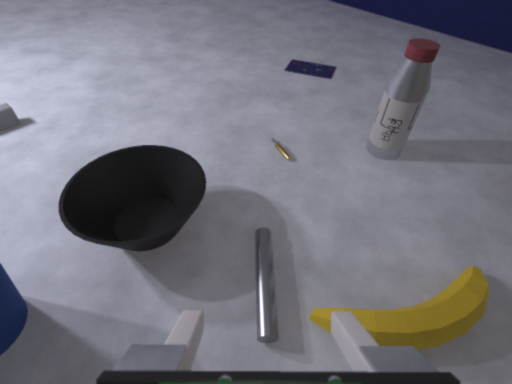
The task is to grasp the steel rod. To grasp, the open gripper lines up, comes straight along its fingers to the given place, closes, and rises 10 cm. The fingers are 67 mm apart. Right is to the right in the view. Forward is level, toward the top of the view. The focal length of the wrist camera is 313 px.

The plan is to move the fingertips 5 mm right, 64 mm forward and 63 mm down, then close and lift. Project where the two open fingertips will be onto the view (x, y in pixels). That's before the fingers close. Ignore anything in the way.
(227, 274) and (309, 275)

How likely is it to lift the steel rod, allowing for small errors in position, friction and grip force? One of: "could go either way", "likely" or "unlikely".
unlikely

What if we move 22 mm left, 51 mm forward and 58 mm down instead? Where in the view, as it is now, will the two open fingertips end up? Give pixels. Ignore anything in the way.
(189, 285) and (276, 286)

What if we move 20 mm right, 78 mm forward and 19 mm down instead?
(246, 227) and (335, 228)

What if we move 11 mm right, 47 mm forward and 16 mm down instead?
(231, 261) and (331, 263)
